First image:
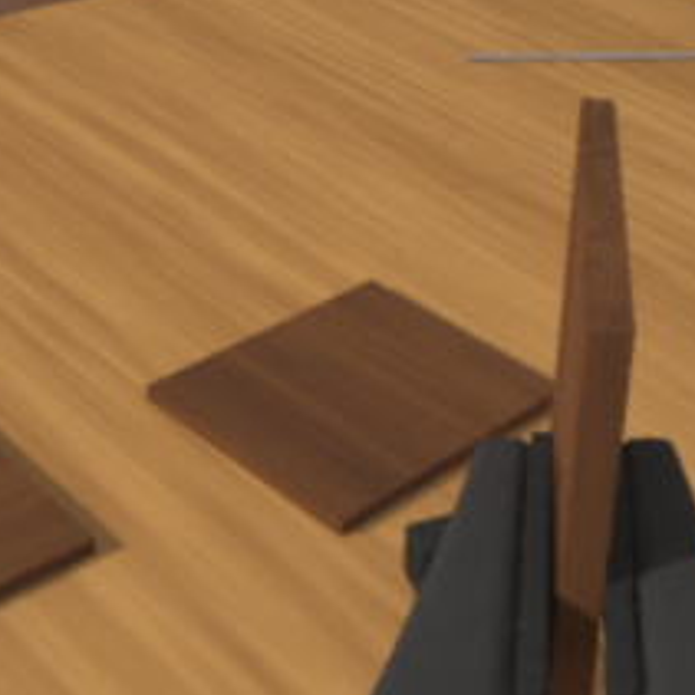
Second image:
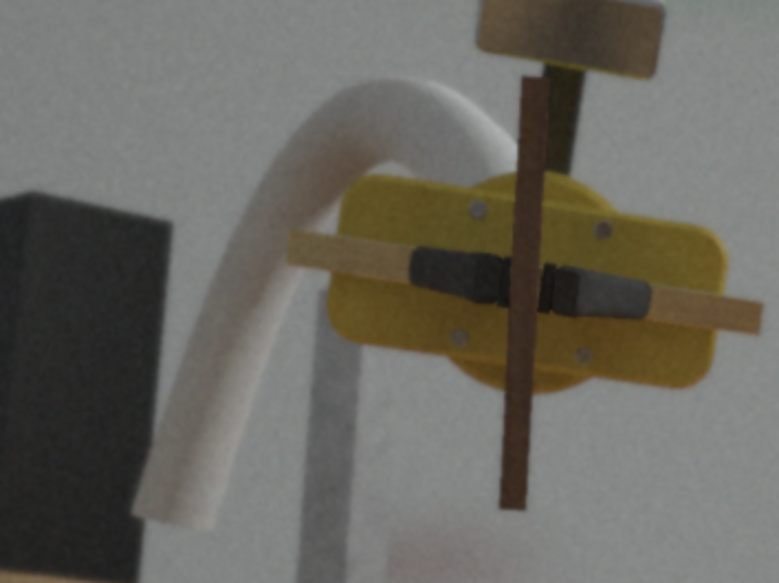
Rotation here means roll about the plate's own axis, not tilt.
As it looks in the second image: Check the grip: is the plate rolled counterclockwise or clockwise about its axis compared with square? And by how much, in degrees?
5.5° counterclockwise
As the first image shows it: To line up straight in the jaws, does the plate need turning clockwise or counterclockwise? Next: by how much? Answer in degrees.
5.5° counterclockwise
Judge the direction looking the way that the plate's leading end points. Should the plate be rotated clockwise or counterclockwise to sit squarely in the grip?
Counterclockwise
